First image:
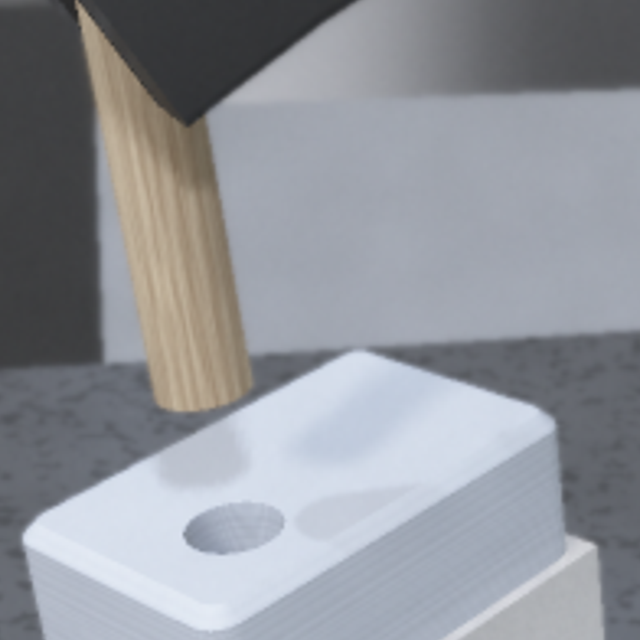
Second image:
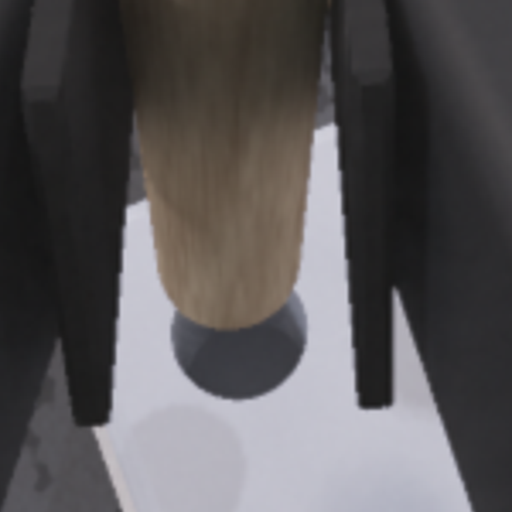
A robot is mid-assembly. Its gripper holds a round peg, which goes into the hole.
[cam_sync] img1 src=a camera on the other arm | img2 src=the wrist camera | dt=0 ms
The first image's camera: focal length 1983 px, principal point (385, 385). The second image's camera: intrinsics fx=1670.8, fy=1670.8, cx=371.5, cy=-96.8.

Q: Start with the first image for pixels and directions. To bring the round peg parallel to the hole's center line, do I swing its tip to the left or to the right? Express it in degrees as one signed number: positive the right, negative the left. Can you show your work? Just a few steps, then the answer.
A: Tip at (203, 389)
30 mm back along its center line: (152, 116)
If it were straight, that would be at (158, 119)
The difference has a component of 5.0 px to the left
At about 10.13 px/mm, that's 5.0 / 10.13 = 0.5 mm
Its rear end leans asin(0.5 / 30) = 1° that way, so its tip points to the right
Final answer: -1
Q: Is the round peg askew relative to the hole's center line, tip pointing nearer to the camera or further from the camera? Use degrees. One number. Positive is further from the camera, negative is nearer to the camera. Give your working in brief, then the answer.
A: Tip at (203, 389)
30 mm back along its center line: (152, 116)
If it were straight, that would be at (158, 119)
The difference has a component of 3.7 px further from the camera
At about 3.05 px/mm, that's 3.7 / 3.05 = 1.2 mm
Its rear end leans asin(1.2 / 30) = 2° that way, so its tip points nearer to the camera
Final answer: -2
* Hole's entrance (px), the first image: (234, 527)
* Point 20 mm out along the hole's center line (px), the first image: (206, 363)
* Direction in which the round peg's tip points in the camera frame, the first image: [0.13, 0.91, 0.40]
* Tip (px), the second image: (229, 257)
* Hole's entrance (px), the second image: (239, 330)
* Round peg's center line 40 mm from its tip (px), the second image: (224, 22)
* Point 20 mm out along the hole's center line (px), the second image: (227, 256)
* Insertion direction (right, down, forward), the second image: [-0.03, 0.49, 0.87]
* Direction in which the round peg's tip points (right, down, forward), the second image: [-0.07, 0.49, 0.87]
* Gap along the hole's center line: 17.1 mm
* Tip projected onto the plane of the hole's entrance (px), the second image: (239, 320)
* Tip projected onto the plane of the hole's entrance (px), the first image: (227, 529)
